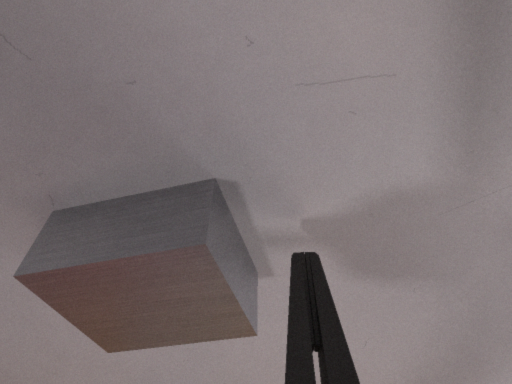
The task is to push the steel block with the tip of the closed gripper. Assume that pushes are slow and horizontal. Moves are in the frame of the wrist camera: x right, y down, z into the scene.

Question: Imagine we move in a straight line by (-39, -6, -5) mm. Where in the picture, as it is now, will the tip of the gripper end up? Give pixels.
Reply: (197, 242)

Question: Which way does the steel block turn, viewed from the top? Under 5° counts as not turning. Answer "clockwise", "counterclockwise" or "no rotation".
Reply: counterclockwise

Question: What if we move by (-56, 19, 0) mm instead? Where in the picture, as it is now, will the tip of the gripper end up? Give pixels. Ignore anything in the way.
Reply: (154, 306)

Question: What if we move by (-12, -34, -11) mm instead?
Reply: (274, 161)

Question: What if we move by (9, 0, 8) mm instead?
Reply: (324, 251)
